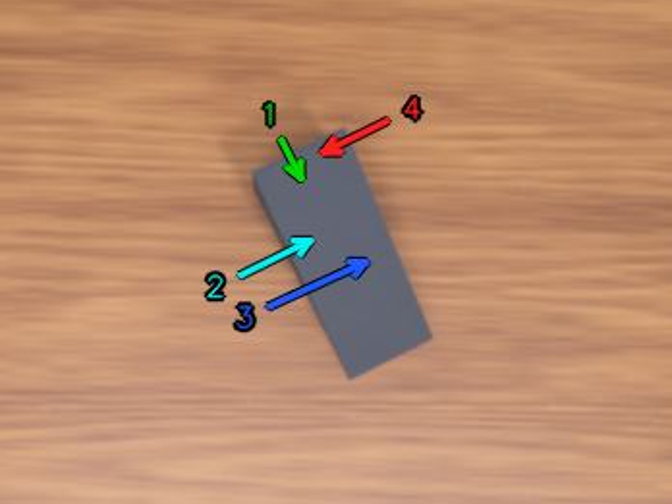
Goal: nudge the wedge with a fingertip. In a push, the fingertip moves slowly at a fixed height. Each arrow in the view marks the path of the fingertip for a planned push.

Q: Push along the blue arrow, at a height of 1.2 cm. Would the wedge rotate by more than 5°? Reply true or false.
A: true
